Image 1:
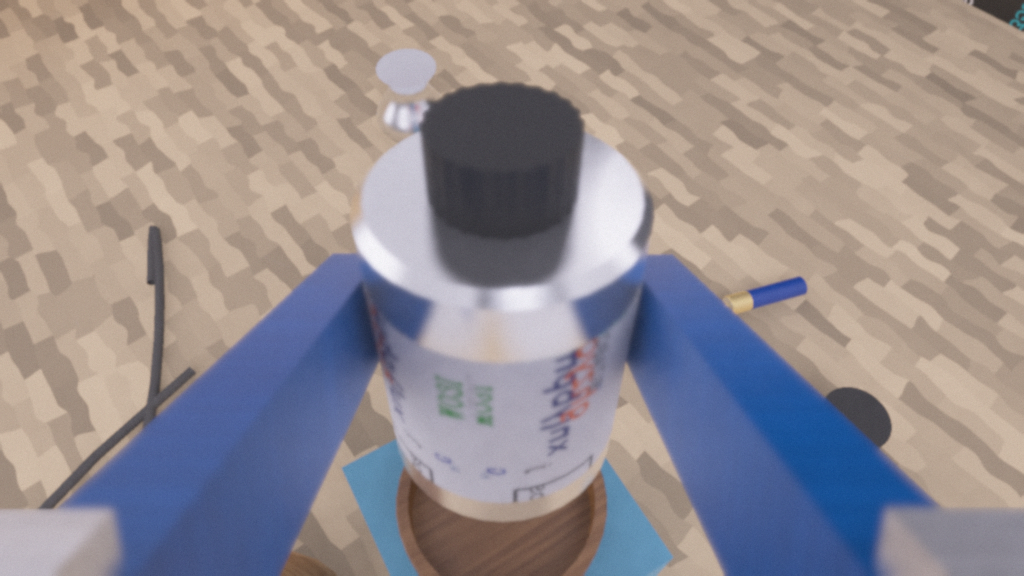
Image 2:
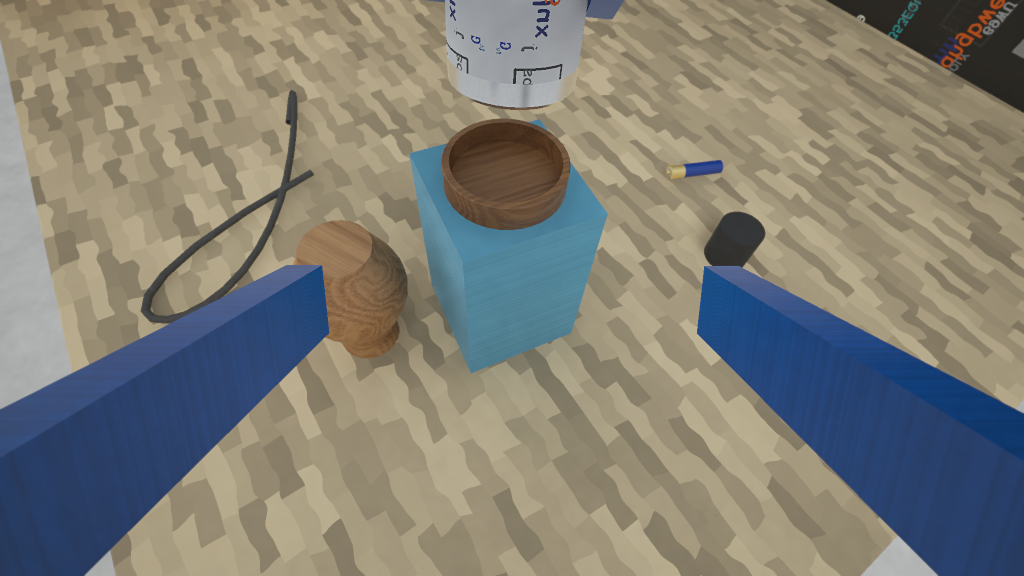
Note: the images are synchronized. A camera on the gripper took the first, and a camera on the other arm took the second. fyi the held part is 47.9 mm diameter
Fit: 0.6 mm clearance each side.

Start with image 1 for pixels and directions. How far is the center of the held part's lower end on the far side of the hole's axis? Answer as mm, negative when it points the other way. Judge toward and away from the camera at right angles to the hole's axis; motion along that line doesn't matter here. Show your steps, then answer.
Image 1: bottom at (503, 425), hole at (501, 496)
Image 2: bottom at (512, 82), hole at (506, 160)
Let g be the gap along the axis, d the offset away from image 1's camera, and s the offset to the right in image 1
s ≈ 0.4 mm
In image 1 it looks 15.5 mm out along the axis: 0.29 g + 0.96 d = 15.5
In image 2 it looks 28.5 mm out along the axis: 0.74 g + 0.67 d - 0.05 s = 28.5
Solving: g = 32.9 mm, d = 6.2 mm
=> 6.2

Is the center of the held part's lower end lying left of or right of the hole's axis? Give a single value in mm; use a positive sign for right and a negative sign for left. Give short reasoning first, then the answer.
Bottom at (503, 425), hole at (501, 496)
Gap along the axis ≈ 32.9 mm
Pushed straight in, it lands at (503, 472)
Its miss has a component of 1.5 px right
Scale that way ≈ 3.77 px/mm
Offset = 1.5 / 3.77 = 0.4 mm
=> 0.4

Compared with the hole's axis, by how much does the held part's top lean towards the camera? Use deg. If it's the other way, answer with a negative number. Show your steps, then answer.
If it were straight, the held part would be seen about 22° from end-on
It's seen about 33° from end-on
Its top leans 33 - 22 = 11° farther from the camera, so its bottom points closer to the camera
=> -11

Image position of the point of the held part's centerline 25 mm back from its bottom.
(503, 355)

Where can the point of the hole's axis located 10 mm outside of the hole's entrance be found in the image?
(501, 484)

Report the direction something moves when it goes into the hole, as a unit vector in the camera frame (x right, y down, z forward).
[-0.01, 0.56, 0.83]

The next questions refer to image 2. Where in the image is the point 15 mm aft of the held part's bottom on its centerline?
(514, 40)

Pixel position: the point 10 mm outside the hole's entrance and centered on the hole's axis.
(507, 141)

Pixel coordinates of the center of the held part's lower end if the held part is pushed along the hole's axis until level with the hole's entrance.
(508, 150)

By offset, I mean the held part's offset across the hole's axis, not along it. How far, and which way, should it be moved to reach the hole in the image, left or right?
0.8 mm left

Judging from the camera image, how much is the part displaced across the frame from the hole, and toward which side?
0.8 mm toward the right
